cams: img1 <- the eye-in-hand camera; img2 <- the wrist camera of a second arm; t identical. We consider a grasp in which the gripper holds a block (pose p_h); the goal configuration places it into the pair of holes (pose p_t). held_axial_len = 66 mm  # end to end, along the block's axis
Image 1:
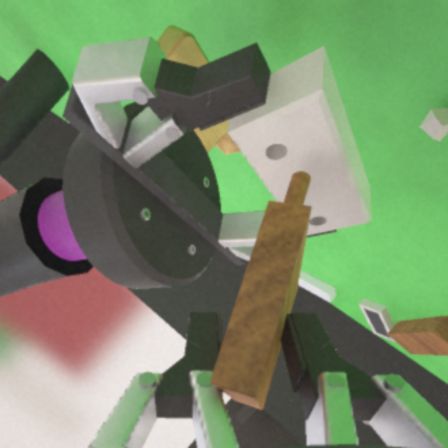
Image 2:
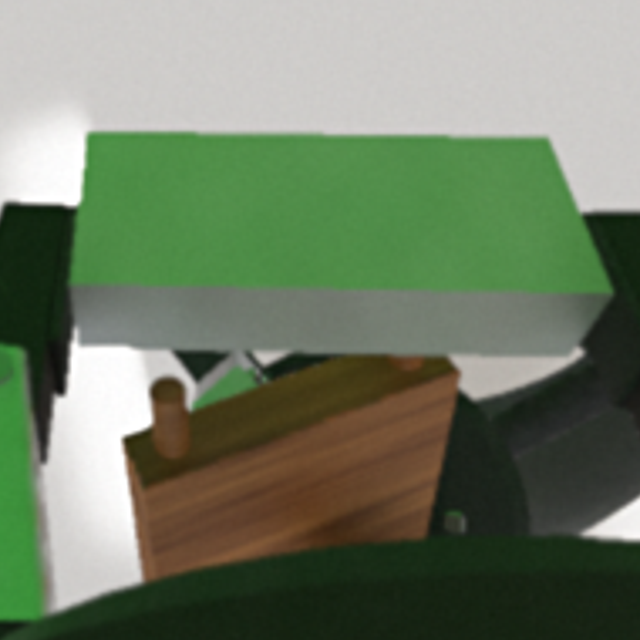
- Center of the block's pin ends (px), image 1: (296, 217)
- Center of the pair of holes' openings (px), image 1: (299, 191)
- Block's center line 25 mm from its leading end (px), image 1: (277, 281)
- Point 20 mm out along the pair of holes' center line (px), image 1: (297, 240)
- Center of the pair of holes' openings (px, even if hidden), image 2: (303, 297)
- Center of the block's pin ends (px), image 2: (295, 342)
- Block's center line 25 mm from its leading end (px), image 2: (291, 443)
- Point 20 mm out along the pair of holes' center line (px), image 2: (286, 370)
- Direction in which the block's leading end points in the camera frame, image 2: [-0.08, -0.78, -0.62]
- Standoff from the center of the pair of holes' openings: 11.0 mm
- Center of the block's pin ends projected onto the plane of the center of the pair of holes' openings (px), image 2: (305, 300)
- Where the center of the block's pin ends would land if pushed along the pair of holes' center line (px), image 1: (298, 191)

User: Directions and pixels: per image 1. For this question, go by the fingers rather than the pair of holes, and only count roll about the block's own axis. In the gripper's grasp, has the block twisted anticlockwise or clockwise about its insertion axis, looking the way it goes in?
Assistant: Anticlockwise

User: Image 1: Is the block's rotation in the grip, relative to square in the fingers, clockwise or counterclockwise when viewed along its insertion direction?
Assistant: Counterclockwise

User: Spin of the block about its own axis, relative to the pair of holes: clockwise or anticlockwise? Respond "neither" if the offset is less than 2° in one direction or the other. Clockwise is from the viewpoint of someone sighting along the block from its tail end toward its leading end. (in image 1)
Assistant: Clockwise

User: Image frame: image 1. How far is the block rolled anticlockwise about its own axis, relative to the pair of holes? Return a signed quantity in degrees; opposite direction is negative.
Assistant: -23

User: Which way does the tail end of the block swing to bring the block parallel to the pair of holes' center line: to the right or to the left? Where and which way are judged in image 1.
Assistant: Right

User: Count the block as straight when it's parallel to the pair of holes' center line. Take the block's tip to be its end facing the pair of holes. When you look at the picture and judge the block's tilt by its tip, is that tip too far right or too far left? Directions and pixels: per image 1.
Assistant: The tip is too far right.

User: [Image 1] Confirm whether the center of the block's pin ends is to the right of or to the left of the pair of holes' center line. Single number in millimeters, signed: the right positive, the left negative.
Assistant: -0.5
